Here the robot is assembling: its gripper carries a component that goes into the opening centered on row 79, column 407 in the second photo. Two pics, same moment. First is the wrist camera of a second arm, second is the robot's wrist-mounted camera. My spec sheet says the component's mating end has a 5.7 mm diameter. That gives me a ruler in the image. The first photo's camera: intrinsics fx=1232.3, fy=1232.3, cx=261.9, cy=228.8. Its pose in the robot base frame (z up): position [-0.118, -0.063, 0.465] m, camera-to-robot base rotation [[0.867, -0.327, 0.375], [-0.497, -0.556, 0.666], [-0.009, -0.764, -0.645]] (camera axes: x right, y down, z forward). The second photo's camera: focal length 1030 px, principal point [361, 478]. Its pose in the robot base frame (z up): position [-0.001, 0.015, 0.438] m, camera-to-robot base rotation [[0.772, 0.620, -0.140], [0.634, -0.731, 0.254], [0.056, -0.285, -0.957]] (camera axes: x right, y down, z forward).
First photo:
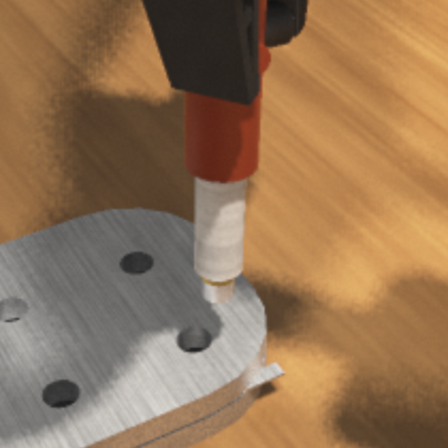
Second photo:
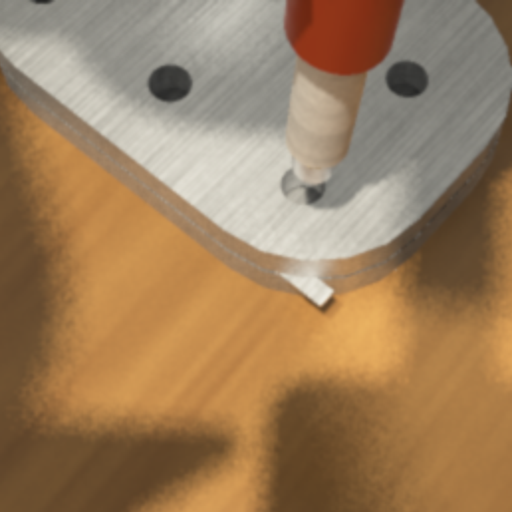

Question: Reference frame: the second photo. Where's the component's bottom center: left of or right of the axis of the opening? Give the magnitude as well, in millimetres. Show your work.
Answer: Bottom at [312, 165], opening at [407, 79]
Gap along the axis ≈ 11.5 mm
Pushed straight in, it lands at [311, 212]
Its miss has a component of 82.5 px left
Scale that way ≈ 6.92 px/mm
Offset = 82.5 / 6.92 = 11.9 mm
So: 11.9 mm left
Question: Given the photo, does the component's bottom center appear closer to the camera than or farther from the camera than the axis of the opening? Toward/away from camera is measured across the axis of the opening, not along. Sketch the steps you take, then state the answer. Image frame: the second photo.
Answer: The second photo: bottom at [312, 165], opening at [407, 79]
The first photo: bottom at [217, 293], opening at [136, 262]
Let g be the gap along the axis, d the offset away from the second photo's camera, and s the offset to the right in the second photo
s ≈ -11.9 mm
In the second photo it looks -12.1 mm out along the axis: 0.62 g + 0.79 d + 0.05 s = -12.1
In the first photo it looks 13.2 mm across the axis (right is positive): -0.83 d + 0.55 s = 13.2
Solving: g = 11.8 mm, d = -23.8 mm
So: closer
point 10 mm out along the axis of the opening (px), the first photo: [132, 222]
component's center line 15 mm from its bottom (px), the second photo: [326, 94]
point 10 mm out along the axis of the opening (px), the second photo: [414, 31]
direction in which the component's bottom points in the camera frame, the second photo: [-0.15, 0.26, 0.95]
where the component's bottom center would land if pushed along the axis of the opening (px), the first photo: [219, 341]
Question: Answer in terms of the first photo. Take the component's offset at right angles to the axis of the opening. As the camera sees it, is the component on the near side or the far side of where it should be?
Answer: the near side
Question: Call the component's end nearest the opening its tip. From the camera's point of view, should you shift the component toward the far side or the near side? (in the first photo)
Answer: The far side
